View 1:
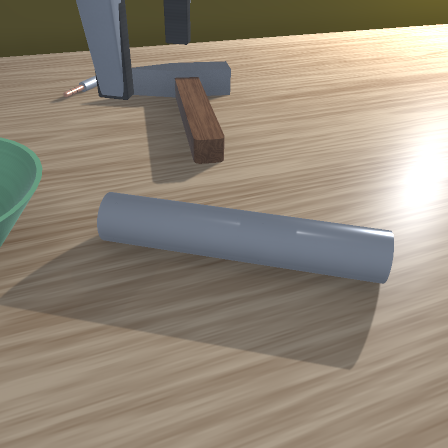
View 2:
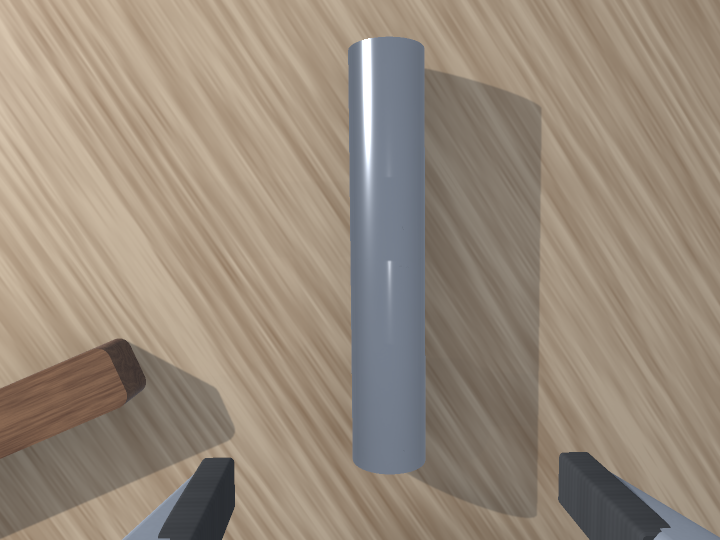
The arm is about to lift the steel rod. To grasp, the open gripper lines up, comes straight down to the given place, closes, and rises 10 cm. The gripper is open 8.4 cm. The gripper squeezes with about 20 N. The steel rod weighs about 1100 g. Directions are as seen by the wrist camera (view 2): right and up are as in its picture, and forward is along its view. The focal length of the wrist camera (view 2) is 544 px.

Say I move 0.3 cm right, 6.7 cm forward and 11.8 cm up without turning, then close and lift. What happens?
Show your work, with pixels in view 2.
Open fingertips: (283, 102) and (502, 104)
Their height above the table: 4.2 cm
Way in: clear.
Between the pads: nothing. They close 0.9 cm short of it.
Answer: The fingers miss it, and close on air.

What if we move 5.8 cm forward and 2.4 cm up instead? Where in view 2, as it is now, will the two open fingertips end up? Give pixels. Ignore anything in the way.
(271, 354) and (500, 352)
